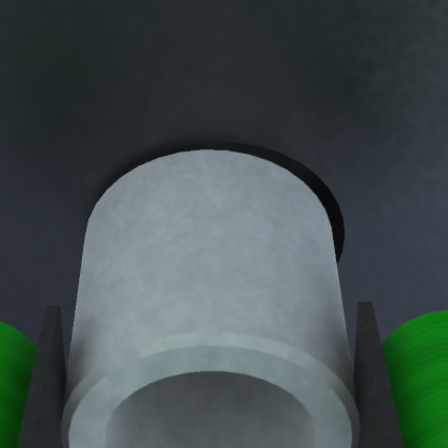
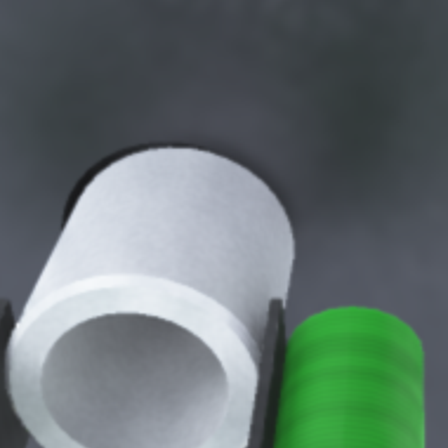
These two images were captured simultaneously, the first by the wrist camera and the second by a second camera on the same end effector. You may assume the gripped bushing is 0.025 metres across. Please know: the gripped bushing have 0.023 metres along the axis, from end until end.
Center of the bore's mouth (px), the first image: [220, 240]
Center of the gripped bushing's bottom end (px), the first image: [208, 247]
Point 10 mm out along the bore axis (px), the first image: [222, 313]
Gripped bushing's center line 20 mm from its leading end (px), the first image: [210, 410]
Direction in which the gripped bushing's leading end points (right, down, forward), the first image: [-0.01, -0.54, 0.84]
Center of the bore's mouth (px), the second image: [173, 239]
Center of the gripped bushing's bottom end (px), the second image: [182, 244]
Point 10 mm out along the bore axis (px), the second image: [154, 294]
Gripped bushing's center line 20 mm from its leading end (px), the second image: [143, 365]
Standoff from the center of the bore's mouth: 1.0 mm
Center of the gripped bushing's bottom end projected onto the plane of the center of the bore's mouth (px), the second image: [184, 239]
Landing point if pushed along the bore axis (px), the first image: [208, 240]

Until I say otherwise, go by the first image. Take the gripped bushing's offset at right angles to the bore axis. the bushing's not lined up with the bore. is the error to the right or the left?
to the left

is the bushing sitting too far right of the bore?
no
